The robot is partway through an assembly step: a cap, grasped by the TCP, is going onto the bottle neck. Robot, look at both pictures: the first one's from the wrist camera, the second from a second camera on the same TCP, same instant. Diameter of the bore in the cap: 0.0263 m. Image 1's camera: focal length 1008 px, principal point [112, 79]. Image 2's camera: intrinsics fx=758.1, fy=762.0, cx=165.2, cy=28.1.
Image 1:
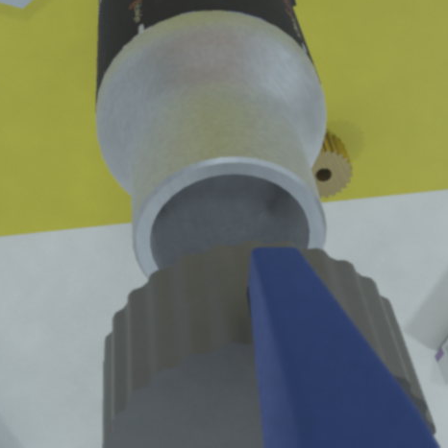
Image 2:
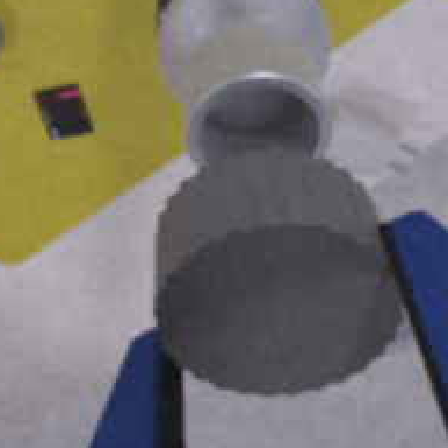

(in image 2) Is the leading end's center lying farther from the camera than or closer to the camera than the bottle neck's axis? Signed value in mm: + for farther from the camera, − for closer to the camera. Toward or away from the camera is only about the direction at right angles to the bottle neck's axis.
0.6
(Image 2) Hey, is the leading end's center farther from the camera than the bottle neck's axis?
Yes
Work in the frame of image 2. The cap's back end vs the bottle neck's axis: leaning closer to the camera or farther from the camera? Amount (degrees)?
0 degrees
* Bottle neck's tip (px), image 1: [229, 239]
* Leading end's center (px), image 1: [251, 357]
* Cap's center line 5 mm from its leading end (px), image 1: [256, 392]
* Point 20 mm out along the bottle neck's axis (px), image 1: [247, 352]
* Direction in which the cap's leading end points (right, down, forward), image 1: [0.00, -0.49, 0.87]
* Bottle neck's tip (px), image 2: [259, 137]
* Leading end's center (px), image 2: [266, 237]
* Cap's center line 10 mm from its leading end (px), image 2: [275, 292]
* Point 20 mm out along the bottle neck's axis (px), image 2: [273, 221]
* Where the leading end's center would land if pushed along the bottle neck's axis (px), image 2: [251, 141]
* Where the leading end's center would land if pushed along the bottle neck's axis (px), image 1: [230, 230]
